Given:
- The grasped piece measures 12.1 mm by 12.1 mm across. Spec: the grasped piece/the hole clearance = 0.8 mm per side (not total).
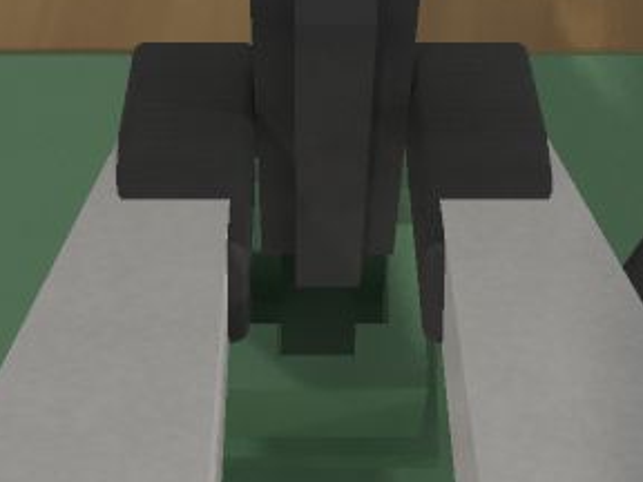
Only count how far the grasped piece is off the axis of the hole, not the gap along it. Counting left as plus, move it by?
0.7 mm
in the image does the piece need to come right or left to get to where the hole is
left
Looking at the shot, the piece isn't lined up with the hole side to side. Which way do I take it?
Left
